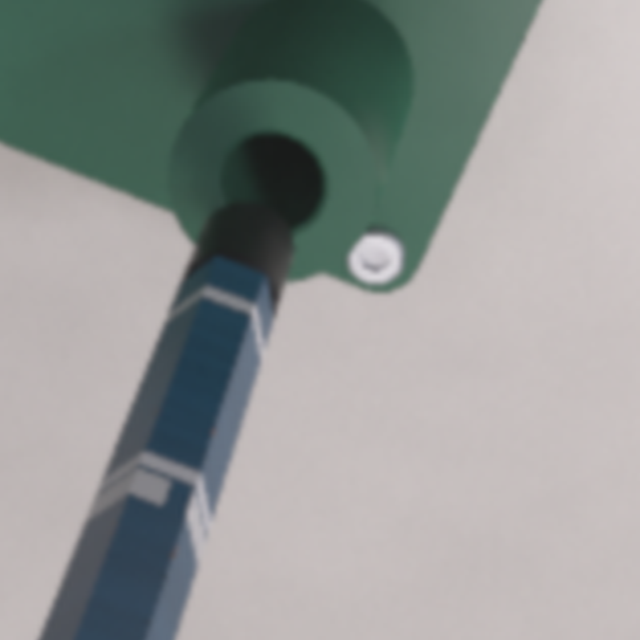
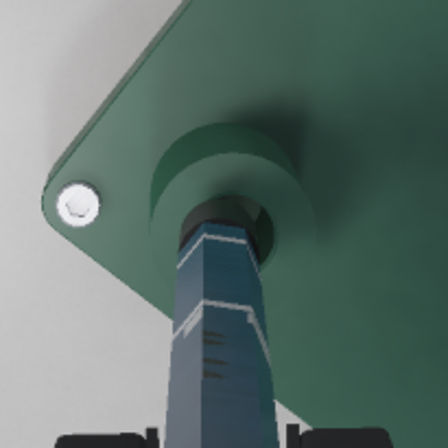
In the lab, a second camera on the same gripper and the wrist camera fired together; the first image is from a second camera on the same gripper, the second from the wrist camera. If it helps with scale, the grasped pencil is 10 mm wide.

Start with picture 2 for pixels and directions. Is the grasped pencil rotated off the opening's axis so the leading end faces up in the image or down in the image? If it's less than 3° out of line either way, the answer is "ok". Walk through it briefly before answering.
Leading end at [218, 235]
50 mm back along its center line: [220, 343]
If it were straight, that would be at [237, 330]
The difference has a component of 12.0 px down in the image
At about 9.58 px/mm, that's 12.0 / 9.58 = 1.3 mm
Its tail end leans asin(1.3 / 50) = 1° that way, so its leading end points up in the image
Answer: ok
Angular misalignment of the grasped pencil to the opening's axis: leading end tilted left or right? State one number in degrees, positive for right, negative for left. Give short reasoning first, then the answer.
Leading end at [218, 235]
50 mm back along its center line: [220, 343]
If it were straight, that would be at [237, 330]
The difference has a component of 16.4 px left
At about 9.84 px/mm, that's 16.4 / 9.84 = 1.7 mm
Its tail end leans asin(1.7 / 50) = 2° that way, so its leading end points right
Answer: 2
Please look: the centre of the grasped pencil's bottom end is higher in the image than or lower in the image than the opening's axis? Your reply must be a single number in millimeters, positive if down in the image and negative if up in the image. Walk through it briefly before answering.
Leading end at [218, 235], opening at [233, 236]
Gap along the axis ≈ 8.4 mm
Pushed straight in, it lands at [216, 223]
Its miss has a component of 13.0 px up in the image
Scale that way ≈ 7.43 px/mm
Offset = 13.0 / 7.43 = 1.7 mm
Answer: -1.7
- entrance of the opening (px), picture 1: [271, 185]
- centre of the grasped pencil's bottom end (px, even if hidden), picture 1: [247, 243]
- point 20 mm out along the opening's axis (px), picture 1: [234, 265]
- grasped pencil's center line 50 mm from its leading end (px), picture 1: [156, 501]
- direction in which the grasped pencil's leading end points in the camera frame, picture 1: [0.23, -0.61, 0.76]
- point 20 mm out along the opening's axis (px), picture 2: [241, 267]
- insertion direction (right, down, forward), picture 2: [-0.07, -0.24, 0.97]
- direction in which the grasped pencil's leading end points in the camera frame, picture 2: [-0.04, -0.27, 0.96]
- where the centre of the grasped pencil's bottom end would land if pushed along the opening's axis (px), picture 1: [262, 210]
